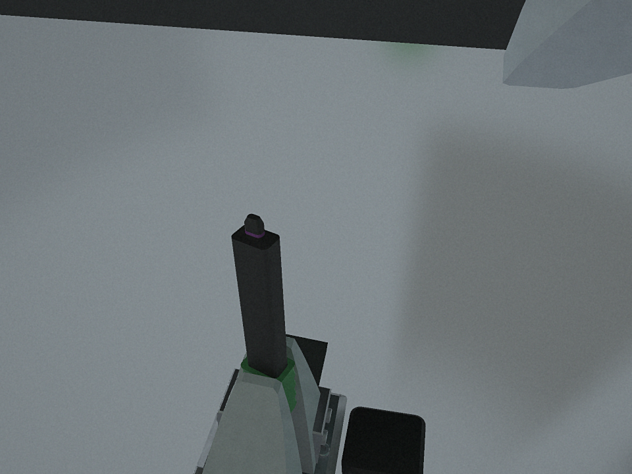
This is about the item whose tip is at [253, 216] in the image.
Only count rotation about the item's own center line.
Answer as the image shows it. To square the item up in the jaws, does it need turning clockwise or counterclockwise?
Counterclockwise
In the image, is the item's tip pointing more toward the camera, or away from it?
Toward
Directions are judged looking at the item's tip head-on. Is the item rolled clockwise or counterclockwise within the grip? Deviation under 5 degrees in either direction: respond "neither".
Clockwise
